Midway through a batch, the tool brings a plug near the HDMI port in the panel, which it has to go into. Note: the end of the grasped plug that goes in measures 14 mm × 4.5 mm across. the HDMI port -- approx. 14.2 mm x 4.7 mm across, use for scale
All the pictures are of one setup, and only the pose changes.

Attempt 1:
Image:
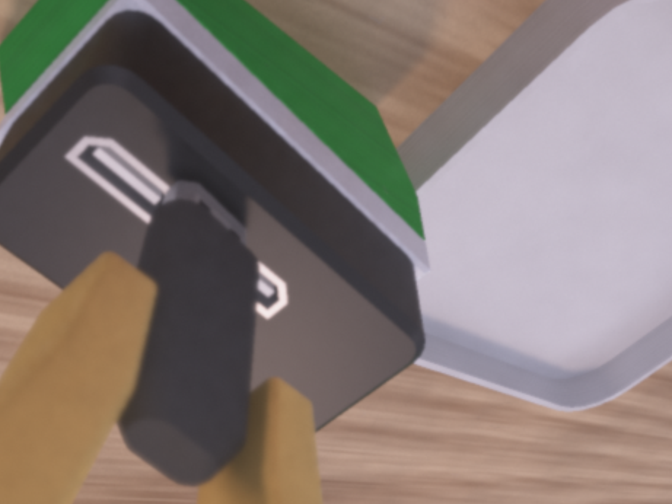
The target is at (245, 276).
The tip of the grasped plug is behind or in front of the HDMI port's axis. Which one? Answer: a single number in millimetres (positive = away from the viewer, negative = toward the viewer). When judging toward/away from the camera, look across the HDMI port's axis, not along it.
-11.2
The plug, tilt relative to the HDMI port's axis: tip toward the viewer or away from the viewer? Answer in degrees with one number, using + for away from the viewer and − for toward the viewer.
-0.3
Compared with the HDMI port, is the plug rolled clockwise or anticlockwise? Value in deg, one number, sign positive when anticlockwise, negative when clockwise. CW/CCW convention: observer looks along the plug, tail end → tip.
-3.9
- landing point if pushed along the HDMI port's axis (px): (212, 208)
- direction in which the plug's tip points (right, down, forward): [-0.05, -0.65, 0.76]
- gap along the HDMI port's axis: 1.6 mm

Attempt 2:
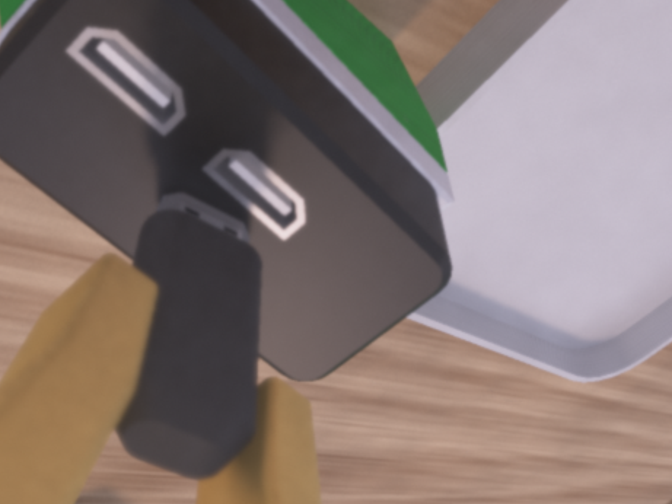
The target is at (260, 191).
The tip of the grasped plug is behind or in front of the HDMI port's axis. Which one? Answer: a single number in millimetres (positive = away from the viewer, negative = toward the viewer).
5.7
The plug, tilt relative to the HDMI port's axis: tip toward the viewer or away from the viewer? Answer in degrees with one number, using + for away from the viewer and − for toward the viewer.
1.0
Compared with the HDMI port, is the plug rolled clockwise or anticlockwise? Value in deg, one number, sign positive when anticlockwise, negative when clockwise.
15.1
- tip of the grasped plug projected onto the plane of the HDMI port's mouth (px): (206, 217)
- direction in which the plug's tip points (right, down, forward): [-0.07, -0.63, 0.77]
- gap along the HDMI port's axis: 0.4 mm
